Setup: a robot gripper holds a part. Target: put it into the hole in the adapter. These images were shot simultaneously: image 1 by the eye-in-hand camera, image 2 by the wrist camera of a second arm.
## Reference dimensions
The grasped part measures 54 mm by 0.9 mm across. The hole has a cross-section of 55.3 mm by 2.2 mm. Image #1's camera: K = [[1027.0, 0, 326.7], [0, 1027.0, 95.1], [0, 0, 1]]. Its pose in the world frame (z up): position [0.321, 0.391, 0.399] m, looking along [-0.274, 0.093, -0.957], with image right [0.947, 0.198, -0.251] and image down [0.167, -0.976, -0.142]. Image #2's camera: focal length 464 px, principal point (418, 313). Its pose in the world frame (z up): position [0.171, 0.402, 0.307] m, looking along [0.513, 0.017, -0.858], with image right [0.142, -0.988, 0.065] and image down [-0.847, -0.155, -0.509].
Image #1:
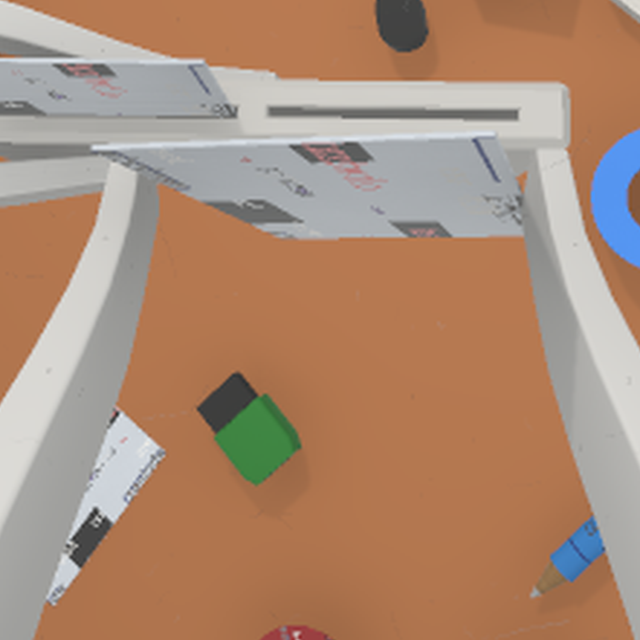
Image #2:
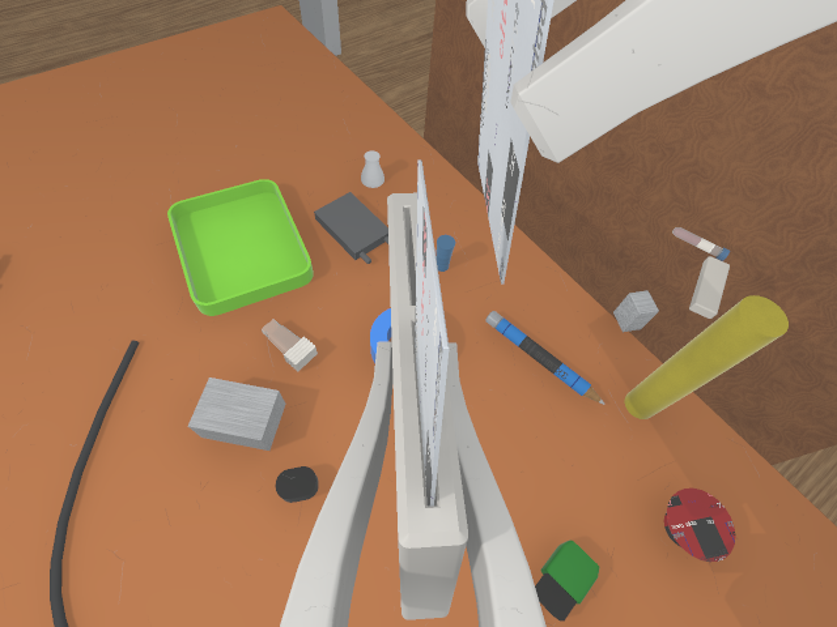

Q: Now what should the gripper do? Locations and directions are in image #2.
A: Tilt the part's tail end 3° to the right and 15° further from the camera, pivoting on its tip. Move the part 26 mm to the left and 6 mm nearer to the camera. Then slide it straight in.
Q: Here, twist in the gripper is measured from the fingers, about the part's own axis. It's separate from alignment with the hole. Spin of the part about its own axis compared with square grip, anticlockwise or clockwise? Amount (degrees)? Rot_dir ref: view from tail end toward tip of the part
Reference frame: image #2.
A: 1° clockwise
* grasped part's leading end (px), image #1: (406, 235)
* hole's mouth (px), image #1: (393, 113)
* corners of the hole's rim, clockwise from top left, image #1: (269, 107), (517, 109), (518, 119), (269, 116)
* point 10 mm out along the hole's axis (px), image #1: (395, 105)
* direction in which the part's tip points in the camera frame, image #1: [0.26, 0.27, 0.93]
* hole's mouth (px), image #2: (410, 249)
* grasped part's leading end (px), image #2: (489, 218)
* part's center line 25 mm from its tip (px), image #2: (495, 161)
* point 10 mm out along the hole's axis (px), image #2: (410, 225)
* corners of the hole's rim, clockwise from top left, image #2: (404, 206), (409, 206), (418, 303), (411, 303)
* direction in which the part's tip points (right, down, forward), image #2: [0.06, 0.50, 0.87]
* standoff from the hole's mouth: 10 mm
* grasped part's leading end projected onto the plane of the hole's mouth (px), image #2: (486, 243)
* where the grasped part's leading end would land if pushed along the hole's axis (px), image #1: (403, 237)
